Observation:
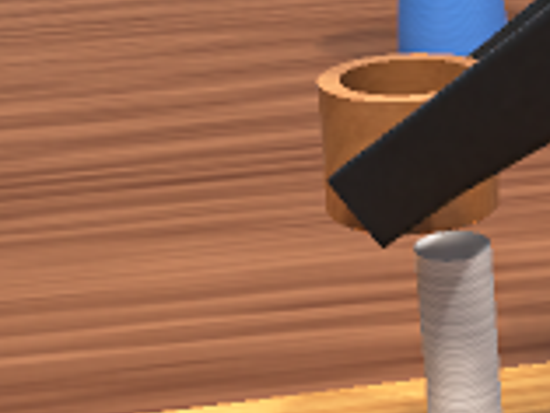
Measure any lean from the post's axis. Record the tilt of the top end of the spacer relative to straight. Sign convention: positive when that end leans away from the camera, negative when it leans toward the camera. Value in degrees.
2°
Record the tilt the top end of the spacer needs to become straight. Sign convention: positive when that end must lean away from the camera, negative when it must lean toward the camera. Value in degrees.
-2°
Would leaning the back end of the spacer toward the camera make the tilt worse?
No
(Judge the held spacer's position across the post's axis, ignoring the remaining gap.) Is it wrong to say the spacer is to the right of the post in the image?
Yes
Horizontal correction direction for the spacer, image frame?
right
